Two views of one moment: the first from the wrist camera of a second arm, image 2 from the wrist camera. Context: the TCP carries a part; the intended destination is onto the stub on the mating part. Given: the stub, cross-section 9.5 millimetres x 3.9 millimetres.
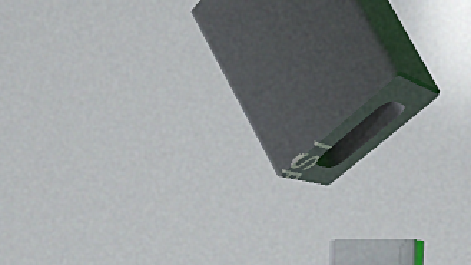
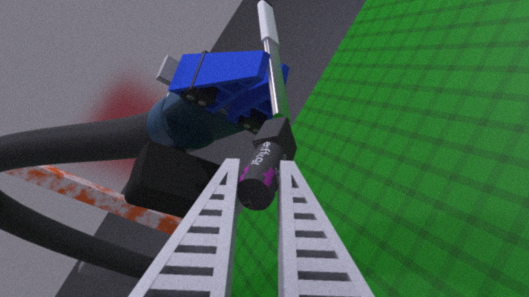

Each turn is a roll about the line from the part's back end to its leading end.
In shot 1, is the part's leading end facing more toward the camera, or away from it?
toward
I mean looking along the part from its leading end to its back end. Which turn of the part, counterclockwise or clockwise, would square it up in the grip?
counterclockwise
